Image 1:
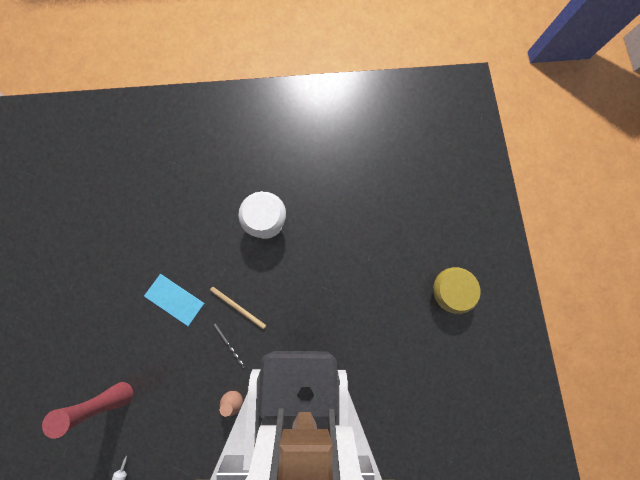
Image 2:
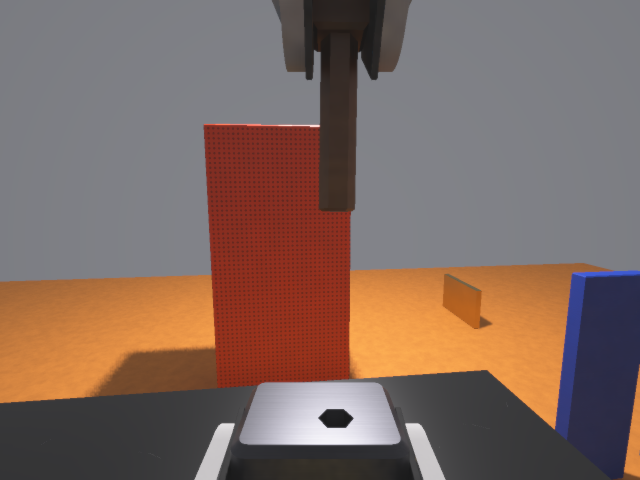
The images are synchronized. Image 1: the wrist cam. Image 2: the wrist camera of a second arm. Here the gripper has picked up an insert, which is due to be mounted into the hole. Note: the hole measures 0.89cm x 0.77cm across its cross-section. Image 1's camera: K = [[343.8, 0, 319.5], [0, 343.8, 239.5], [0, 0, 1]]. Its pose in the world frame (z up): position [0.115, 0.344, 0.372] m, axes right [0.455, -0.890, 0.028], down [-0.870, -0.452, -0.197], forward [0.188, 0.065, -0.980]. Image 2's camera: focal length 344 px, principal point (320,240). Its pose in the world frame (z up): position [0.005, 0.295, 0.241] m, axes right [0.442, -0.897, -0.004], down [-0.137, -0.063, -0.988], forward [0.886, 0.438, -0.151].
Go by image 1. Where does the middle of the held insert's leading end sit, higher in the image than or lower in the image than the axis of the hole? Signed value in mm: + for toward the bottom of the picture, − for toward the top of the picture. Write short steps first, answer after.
Tip at (304,422), hole at (305,395)
Gap along the axis ≈ 50.6 mm
Pushed straight in, it lands at (305,398)
Its miss has a component of 3.3 px toward the bottom of the picture
Scale that way ≈ 2.14 px/mm
Offset = 3.3 / 2.14 = 1.5 mm
So: 1.5
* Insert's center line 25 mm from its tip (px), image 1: (304,440)
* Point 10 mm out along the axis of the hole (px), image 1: (305,398)
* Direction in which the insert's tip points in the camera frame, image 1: [-0.05, 0.30, 0.95]
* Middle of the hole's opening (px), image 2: (335,418)
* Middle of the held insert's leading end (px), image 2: (336,211)
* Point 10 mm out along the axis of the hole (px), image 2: (336,378)
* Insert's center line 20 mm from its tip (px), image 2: (338,123)
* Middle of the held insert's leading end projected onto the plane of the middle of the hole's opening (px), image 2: (336,421)
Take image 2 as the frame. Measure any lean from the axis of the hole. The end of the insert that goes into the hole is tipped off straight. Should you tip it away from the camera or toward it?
away
